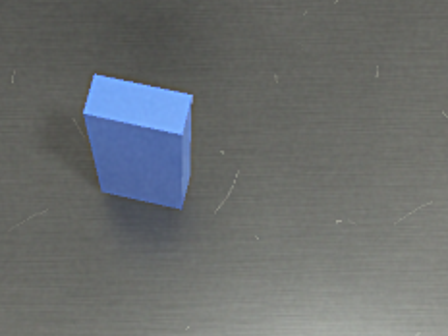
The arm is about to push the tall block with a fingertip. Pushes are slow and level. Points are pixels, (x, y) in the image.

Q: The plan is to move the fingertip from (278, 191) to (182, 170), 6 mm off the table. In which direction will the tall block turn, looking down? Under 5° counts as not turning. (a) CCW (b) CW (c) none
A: a

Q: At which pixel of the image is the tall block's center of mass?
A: (142, 148)
